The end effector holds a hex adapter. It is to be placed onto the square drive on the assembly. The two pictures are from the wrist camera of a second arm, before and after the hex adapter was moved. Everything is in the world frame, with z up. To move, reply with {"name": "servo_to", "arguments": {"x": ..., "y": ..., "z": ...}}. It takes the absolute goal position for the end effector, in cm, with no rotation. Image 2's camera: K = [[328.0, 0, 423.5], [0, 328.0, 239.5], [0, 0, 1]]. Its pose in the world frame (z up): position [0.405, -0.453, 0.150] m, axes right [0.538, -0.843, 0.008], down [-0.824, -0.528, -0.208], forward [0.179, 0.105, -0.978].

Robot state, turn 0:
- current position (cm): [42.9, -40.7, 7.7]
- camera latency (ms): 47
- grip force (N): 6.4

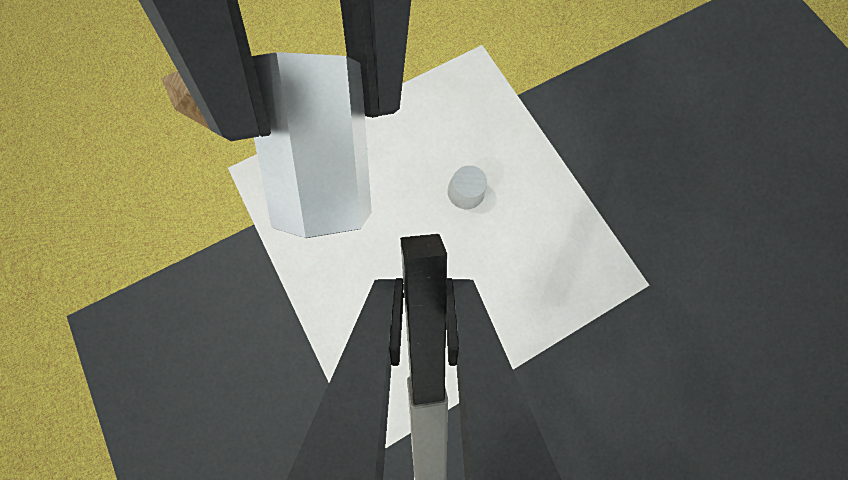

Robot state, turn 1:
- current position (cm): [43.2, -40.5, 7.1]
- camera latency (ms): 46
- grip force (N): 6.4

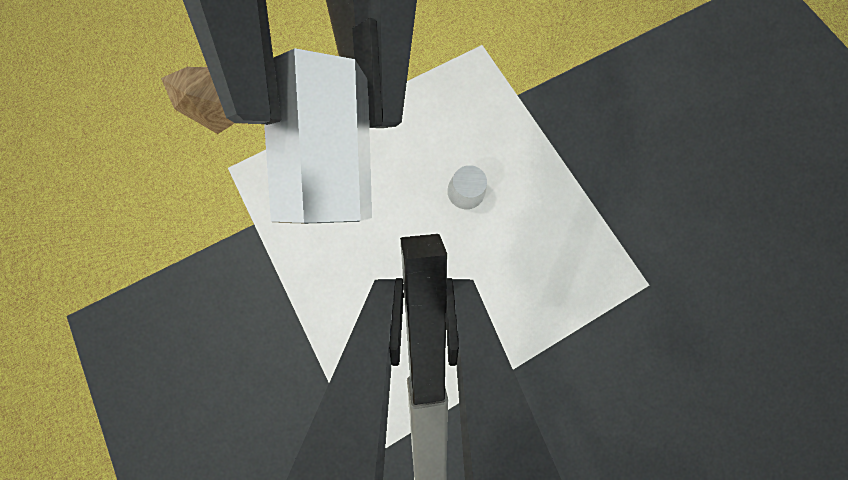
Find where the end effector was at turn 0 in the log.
[42.9, -40.7, 7.7]
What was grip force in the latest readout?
6.4 N
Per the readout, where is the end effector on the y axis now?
-40.5 cm
